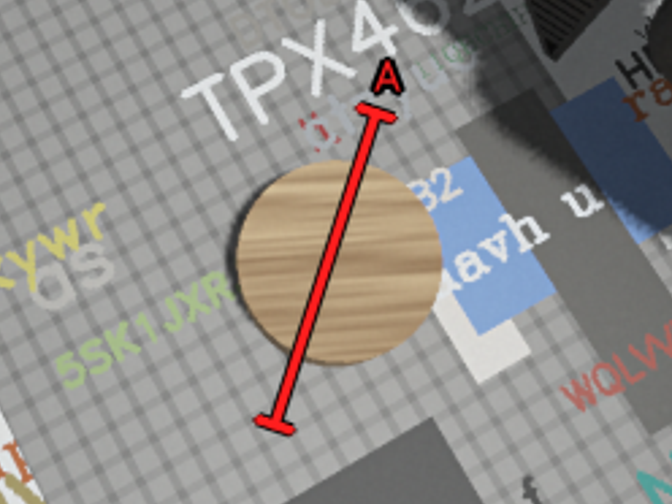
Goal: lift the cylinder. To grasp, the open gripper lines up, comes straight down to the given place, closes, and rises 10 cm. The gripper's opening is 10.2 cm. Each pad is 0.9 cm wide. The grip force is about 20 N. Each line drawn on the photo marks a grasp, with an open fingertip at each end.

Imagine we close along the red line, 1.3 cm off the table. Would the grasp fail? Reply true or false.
false
